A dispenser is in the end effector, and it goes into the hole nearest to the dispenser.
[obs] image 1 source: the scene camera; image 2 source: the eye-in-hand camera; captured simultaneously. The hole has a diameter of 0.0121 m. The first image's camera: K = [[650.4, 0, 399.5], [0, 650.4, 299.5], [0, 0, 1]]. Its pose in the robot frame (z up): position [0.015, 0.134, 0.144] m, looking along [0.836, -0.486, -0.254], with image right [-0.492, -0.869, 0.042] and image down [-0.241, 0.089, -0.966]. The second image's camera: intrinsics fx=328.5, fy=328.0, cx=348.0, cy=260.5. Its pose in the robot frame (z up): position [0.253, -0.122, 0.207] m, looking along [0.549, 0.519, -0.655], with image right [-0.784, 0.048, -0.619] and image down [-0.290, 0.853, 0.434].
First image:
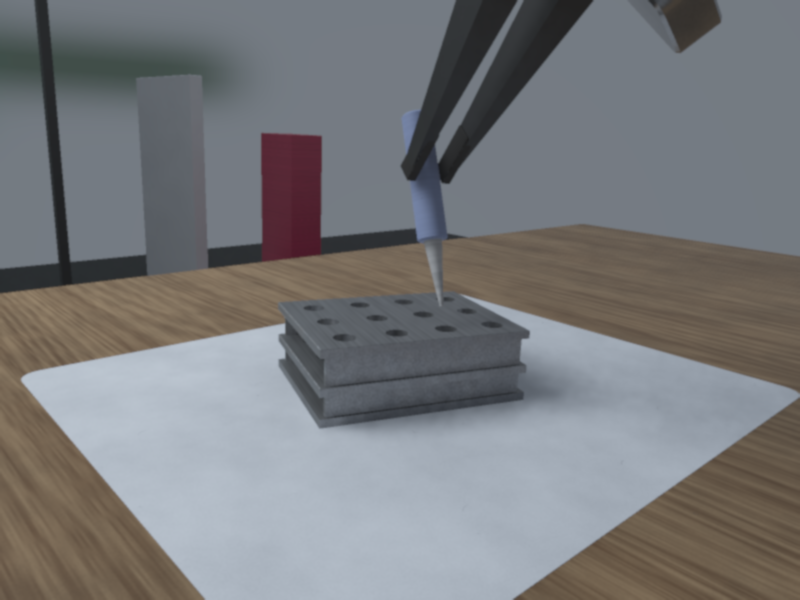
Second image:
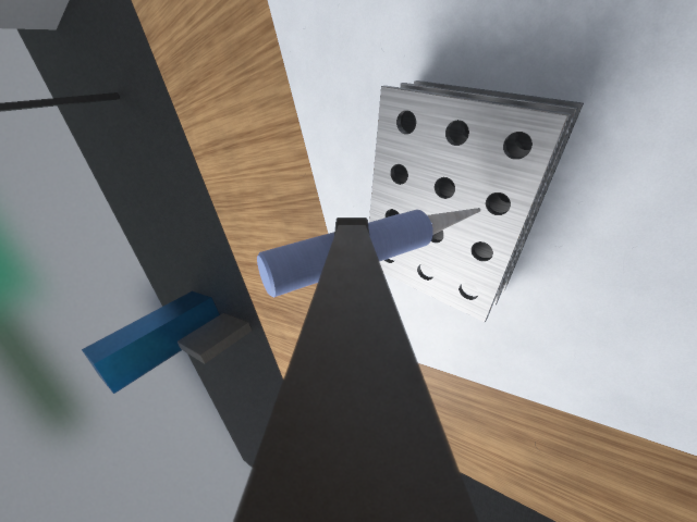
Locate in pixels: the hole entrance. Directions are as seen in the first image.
(445, 328)
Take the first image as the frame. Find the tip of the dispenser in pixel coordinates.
(441, 306)
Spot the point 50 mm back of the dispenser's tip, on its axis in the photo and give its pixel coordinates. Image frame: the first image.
(429, 216)
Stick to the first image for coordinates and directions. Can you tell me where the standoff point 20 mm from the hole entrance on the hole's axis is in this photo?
(448, 292)
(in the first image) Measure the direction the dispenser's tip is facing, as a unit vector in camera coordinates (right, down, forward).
[0.13, 0.99, -0.08]
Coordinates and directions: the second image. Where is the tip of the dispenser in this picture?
(479, 209)
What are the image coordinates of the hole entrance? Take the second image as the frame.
(497, 204)
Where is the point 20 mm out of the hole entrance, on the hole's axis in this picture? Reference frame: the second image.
(483, 217)
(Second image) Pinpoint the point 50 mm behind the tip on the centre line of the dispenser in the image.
(396, 235)
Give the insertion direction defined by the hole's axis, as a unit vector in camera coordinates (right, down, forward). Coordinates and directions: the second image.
[0.62, -0.43, 0.65]
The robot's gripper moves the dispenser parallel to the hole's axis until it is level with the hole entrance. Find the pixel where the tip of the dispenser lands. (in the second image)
(487, 202)
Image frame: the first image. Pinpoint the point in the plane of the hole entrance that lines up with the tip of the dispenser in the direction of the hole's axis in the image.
(440, 326)
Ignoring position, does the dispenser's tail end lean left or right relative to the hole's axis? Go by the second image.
Left
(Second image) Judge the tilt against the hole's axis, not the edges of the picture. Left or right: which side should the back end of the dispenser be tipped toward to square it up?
Right
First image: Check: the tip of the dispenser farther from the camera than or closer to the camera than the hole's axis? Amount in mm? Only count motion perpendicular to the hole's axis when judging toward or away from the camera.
Farther, 4 mm
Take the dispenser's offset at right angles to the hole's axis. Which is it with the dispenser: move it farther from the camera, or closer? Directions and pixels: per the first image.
Move it closer to the camera, 4 mm.
